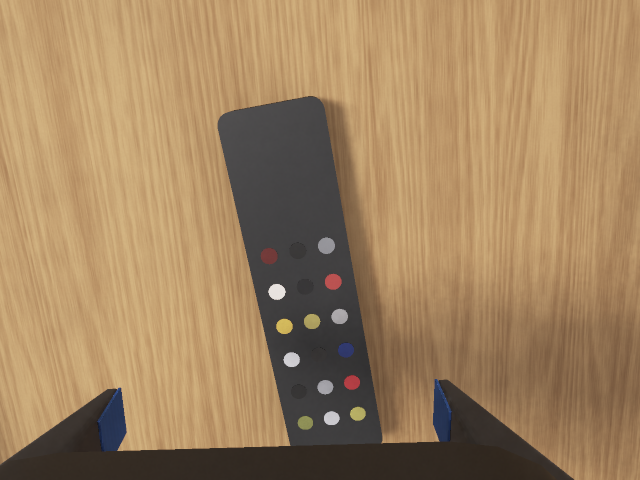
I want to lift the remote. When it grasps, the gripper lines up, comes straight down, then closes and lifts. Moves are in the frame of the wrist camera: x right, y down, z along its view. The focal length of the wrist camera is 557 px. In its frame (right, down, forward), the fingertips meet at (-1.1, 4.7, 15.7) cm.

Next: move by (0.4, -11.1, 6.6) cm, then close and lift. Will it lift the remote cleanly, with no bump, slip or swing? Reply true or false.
false

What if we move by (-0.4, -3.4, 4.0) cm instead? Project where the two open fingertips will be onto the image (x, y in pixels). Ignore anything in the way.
(153, 279) and (400, 273)

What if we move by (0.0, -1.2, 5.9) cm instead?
(177, 331) and (402, 326)

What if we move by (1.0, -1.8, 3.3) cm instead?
(187, 326) and (442, 319)

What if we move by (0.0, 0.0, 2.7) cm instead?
(152, 385) and (417, 378)

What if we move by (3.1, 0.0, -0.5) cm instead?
(230, 415) and (549, 406)

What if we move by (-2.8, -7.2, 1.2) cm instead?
(43, 157) and (331, 151)
